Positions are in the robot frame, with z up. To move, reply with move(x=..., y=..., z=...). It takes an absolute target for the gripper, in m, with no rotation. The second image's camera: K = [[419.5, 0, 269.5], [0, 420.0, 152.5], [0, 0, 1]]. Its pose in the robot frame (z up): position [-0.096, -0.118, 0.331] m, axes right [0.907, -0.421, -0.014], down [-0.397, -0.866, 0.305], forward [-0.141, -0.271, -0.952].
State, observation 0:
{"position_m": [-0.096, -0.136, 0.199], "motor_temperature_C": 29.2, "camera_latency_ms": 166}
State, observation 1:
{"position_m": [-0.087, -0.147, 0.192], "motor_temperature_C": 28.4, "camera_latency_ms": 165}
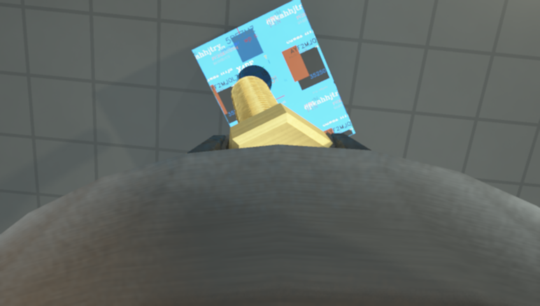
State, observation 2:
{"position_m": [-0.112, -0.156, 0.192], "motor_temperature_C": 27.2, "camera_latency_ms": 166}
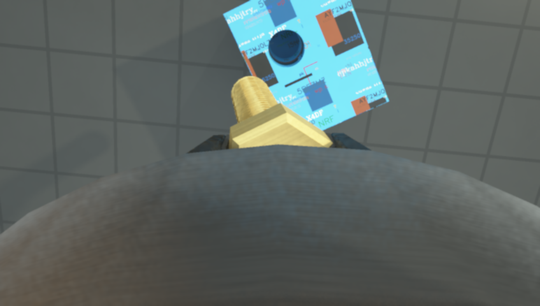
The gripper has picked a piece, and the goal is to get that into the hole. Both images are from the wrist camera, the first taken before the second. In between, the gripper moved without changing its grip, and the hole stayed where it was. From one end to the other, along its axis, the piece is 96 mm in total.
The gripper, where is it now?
[-0.112, -0.156, 0.192]
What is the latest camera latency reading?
166 ms
